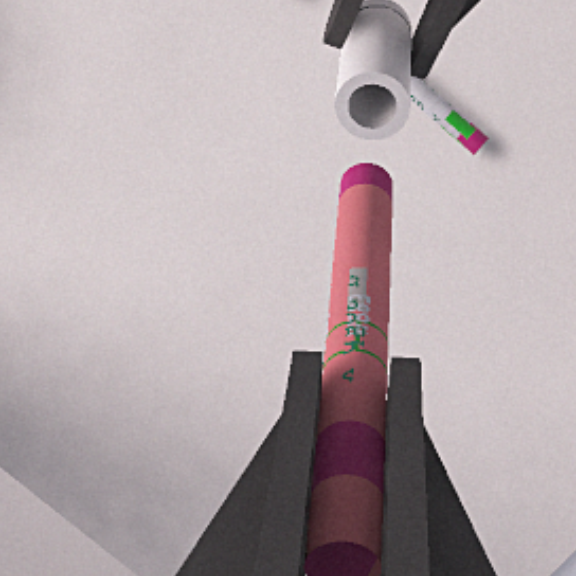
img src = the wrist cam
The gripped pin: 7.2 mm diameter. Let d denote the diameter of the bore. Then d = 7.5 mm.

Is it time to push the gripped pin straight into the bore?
Yes. It's lined up and straight, so guide it straight in.
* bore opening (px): (372, 106)
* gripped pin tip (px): (366, 185)
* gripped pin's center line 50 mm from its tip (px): (351, 426)
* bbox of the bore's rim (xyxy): [347, 84, 397, 128]
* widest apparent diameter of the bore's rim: 49 px
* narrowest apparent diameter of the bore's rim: 44 px
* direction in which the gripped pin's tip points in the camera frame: [0.01, -0.57, 0.82]
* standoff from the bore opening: 24.0 mm
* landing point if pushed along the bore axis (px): (372, 106)
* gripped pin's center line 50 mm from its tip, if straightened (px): (350, 424)
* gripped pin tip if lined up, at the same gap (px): (367, 186)
